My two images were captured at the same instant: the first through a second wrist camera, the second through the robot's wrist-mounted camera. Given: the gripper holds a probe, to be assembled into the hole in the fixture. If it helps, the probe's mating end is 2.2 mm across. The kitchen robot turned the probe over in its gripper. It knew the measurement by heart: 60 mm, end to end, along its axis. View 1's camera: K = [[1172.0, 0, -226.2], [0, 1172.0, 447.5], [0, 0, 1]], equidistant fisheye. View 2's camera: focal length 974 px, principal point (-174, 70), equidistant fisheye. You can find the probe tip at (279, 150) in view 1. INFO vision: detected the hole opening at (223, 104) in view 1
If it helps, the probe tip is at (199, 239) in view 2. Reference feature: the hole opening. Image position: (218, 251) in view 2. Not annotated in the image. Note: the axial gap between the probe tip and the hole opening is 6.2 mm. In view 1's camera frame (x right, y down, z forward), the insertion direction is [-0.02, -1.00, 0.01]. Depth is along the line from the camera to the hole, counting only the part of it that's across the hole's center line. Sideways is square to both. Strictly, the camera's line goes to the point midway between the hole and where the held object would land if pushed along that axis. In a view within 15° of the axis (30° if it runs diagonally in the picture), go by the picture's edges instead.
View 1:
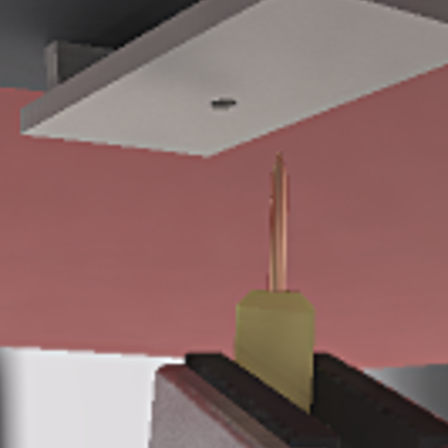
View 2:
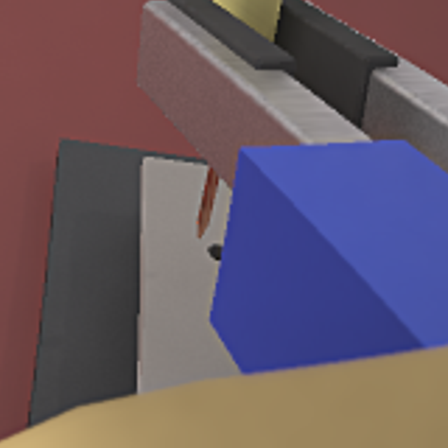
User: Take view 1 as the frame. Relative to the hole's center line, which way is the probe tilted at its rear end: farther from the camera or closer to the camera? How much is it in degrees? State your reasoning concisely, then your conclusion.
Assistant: If it were straight, the probe would be seen about 76° from end-on
It's seen about 87° from end-on
Its rear end leans 87 - 76 = 11° farther from the camera, so its leading end points closer to the camera
Final answer: farther, 11°

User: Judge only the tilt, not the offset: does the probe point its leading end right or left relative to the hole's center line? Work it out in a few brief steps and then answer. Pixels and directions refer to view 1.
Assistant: Leading end at (279, 150)
20 mm back along its center line: (275, 312)
If it were straight, that would be at (291, 312)
The difference has a component of 15.0 px left
At about 7.95 px/mm, that's 15.0 / 7.95 = 1.9 mm
Its rear end leans asin(1.9 / 20) = 5° that way, so its leading end points right
Final answer: right
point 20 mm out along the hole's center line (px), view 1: (236, 262)
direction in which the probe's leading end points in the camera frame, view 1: [-0.01, -0.98, -0.20]
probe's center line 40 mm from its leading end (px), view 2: (244, 18)
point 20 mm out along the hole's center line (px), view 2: (251, 170)
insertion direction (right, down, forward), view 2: [0.01, 0.78, 0.63]
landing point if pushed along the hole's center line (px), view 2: (189, 262)
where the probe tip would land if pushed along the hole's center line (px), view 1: (274, 103)

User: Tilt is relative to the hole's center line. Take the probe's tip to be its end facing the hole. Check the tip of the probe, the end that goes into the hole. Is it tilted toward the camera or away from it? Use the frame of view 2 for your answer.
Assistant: Toward the camera
